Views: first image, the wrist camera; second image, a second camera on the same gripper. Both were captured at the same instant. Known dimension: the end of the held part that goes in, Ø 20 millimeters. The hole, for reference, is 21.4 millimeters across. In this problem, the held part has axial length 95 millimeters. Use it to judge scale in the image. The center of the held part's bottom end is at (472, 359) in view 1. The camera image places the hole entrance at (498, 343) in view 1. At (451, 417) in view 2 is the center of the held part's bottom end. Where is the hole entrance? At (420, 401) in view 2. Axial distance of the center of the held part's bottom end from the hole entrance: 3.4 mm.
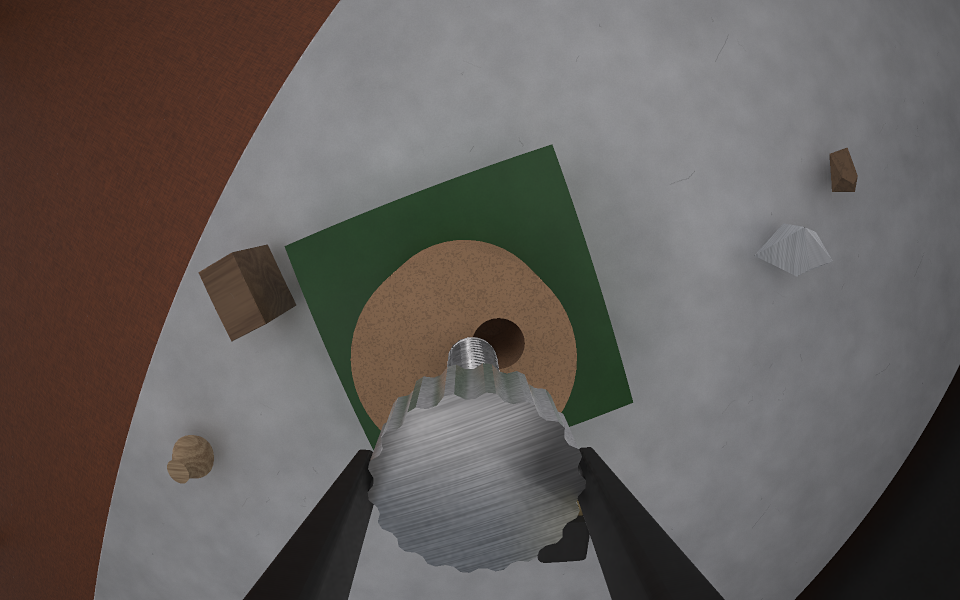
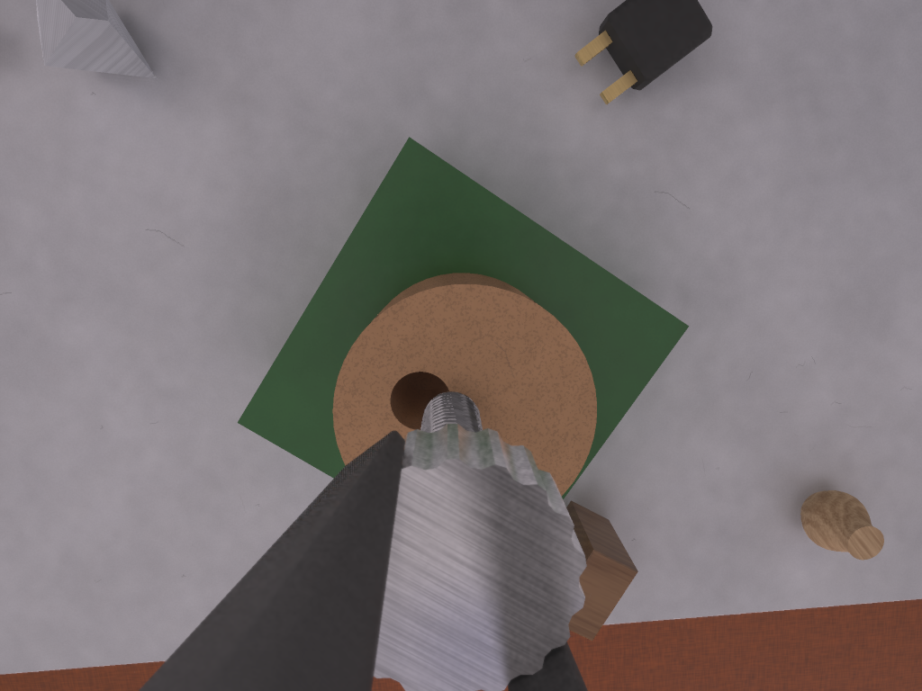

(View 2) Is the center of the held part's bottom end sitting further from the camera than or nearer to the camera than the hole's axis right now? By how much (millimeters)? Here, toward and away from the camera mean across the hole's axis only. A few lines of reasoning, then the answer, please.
View 2: leading end at (451, 417), hole at (420, 401)
View 1: leading end at (472, 359), hole at (498, 343)
Let g be the gap along the axis, d the offset away from view 2's camera, and s the offset to the right in view 2
s ≈ 11.1 mm
In view 2 it looks 3.9 mm out along the axis: 0.29 g + 0.95 d - 0.09 s = 3.9
In view 1 it looks 4.0 mm out along the axis: 0.28 g - 0.78 d + 0.56 s = 4.0
Solving: g = 3.5 mm, d = 4.1 mm
Final answer: further, 4.1 mm

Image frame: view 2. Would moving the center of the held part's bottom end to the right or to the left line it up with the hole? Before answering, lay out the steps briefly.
Leading end at (451, 417), hole at (420, 401)
Gap along the axis ≈ 3.4 mm
Pushed straight in, it lands at (451, 414)
Its miss has a component of 31.6 px to the right
Scale that way ≈ 2.84 px/mm
Offset = 31.6 / 2.84 = 11.1 mm
Final answer: left

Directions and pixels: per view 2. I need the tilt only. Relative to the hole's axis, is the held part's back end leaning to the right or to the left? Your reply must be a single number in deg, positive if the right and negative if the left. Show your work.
Leading end at (451, 417)
50 mm back along its center line: (452, 478)
If it were straight, that would be at (452, 478)
The difference has a component of 0.0 px to the right
At about 3.86 px/mm, that's 0.0 / 3.86 = 0.0 mm
Its back end leans asin(0.0 / 50) = 0° that way
Final answer: 0
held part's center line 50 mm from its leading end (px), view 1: (474, 410)
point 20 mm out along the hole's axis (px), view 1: (501, 359)
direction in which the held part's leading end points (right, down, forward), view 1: [-0.02, -0.19, 0.98]
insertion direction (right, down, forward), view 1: [-0.02, -0.19, 0.98]
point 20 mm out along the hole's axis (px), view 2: (417, 419)
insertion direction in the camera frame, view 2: [-0.02, -0.19, 0.98]
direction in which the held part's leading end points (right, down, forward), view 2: [-0.02, -0.19, 0.98]
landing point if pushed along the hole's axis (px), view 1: (472, 357)
